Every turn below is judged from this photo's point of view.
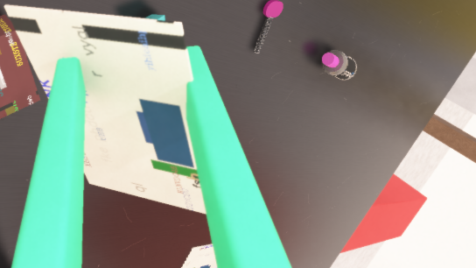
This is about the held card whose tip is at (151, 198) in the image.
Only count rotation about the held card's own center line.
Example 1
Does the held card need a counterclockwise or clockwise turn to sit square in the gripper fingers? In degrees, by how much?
29.1° counterclockwise

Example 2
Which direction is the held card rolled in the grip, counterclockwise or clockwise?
clockwise
